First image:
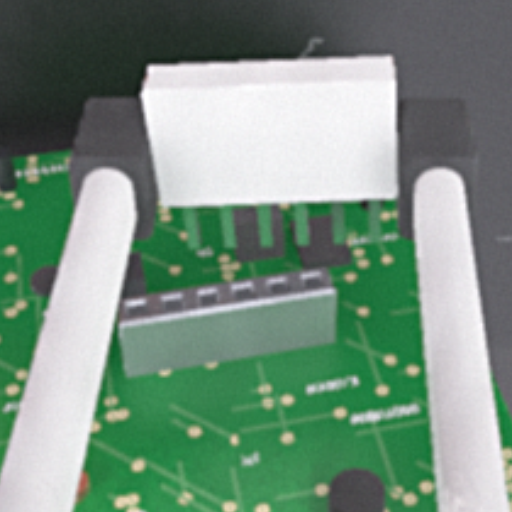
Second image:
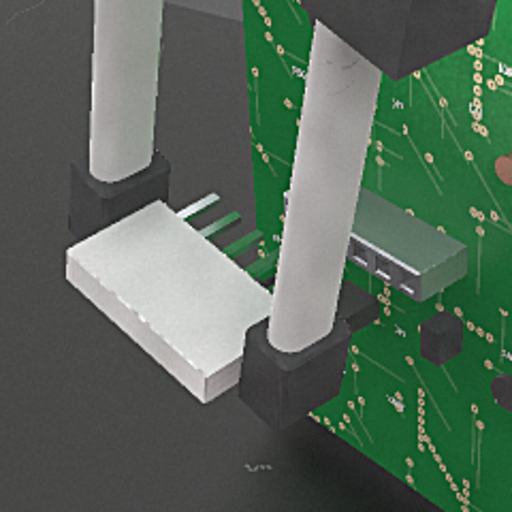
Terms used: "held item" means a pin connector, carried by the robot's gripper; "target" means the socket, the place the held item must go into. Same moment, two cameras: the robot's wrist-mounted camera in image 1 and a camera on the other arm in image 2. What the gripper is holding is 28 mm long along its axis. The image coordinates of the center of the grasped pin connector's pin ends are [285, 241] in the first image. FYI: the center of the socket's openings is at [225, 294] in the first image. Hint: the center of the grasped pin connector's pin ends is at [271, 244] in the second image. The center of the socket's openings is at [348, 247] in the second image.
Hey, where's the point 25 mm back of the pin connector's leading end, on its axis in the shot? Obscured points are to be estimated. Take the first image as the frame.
[270, 92]
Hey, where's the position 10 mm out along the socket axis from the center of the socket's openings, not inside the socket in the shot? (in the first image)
[222, 240]
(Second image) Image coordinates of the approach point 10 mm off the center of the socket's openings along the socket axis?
[300, 273]
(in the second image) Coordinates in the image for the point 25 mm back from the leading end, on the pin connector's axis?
[148, 317]
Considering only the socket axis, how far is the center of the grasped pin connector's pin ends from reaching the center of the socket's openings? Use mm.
8 mm
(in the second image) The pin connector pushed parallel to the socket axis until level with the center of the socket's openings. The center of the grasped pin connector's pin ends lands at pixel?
[310, 223]
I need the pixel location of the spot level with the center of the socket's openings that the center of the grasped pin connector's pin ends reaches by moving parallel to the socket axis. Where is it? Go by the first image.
[286, 285]
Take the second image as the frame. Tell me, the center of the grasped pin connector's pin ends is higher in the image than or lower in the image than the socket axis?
Higher
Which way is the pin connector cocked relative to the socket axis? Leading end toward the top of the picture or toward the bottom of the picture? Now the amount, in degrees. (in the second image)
Up, 2°
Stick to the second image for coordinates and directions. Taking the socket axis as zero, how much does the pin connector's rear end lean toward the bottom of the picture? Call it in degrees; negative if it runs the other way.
2
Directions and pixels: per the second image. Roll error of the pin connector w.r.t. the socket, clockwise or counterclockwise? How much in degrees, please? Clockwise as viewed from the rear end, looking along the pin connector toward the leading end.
Clockwise, 13°
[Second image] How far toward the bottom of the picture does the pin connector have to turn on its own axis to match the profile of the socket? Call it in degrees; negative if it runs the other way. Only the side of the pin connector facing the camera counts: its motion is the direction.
-13
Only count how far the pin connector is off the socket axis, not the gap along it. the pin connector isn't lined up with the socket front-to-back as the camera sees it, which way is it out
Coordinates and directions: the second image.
back, away from the camera
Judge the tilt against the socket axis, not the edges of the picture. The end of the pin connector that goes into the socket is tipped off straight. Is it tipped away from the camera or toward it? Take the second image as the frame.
away
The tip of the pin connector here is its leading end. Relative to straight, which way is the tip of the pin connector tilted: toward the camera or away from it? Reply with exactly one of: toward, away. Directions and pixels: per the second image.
away
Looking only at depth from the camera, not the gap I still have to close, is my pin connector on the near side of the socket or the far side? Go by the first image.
It's on the far side.
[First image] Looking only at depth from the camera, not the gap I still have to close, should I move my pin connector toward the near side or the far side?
Toward the near side.
